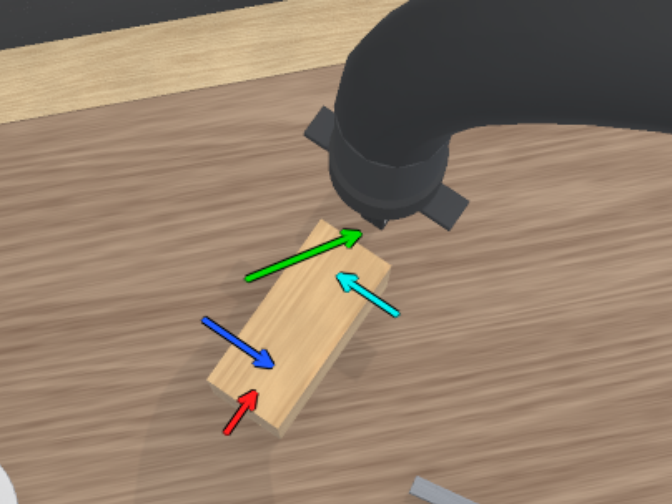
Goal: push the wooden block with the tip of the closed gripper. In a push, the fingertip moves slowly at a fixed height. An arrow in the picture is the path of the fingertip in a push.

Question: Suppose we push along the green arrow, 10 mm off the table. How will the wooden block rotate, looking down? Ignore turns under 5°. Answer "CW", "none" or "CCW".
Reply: CW
